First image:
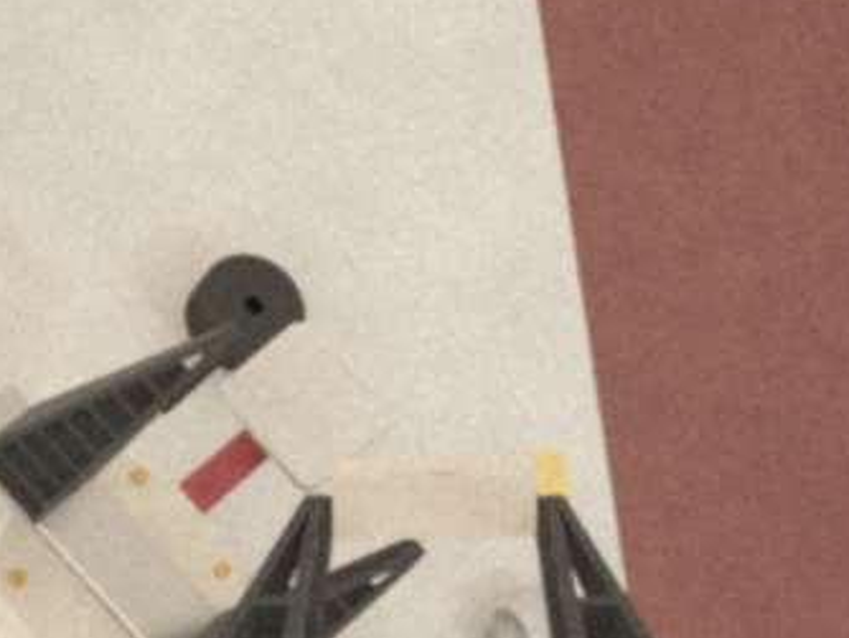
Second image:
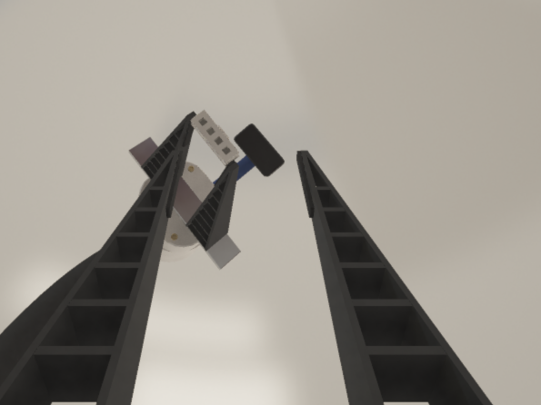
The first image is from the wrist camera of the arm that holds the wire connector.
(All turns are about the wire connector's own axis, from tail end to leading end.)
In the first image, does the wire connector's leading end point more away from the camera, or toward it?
Away
